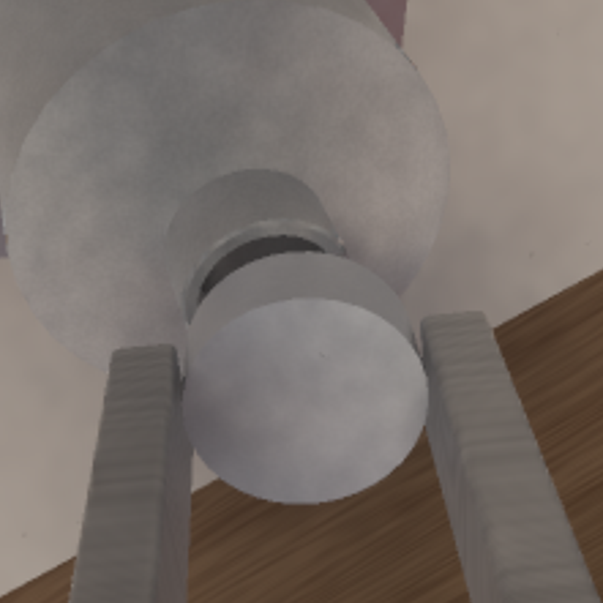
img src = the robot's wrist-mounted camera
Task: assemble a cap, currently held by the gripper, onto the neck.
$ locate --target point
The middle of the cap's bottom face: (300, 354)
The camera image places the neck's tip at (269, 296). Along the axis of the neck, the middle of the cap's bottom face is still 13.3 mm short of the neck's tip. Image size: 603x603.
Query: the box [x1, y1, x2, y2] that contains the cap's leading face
[186, 250, 413, 447]
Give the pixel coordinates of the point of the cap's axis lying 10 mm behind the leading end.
(304, 393)
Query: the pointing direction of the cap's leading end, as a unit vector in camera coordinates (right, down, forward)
[-0.05, -0.57, 0.82]
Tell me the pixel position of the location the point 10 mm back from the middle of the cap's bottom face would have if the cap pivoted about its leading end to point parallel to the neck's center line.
(320, 402)
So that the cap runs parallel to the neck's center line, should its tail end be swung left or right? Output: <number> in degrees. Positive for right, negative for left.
8.9
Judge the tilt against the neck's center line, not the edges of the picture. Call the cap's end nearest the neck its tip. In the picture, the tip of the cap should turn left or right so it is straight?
left
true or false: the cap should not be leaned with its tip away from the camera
true
